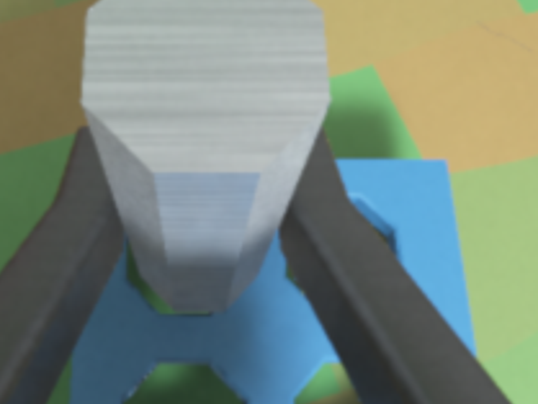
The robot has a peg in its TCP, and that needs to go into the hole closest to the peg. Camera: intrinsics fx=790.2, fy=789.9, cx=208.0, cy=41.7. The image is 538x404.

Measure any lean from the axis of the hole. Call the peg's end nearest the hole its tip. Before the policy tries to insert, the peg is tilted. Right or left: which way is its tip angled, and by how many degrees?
Right, 2 degrees
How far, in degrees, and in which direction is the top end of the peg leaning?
2° to the left
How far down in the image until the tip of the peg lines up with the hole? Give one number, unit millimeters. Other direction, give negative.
-0.1
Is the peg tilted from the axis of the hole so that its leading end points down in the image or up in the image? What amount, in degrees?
1° up
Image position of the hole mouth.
[184, 252]
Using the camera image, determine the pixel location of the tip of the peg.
[199, 252]
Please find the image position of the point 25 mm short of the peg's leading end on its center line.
[200, 225]
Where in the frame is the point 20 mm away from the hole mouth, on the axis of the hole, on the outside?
[187, 231]
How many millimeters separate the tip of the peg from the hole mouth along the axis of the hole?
Can't tell exactly when looking along the axis: roughly 0 to 9 mm. A look from the side would settle it.
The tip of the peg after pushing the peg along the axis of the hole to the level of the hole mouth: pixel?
[199, 252]
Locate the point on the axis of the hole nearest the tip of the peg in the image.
[184, 251]
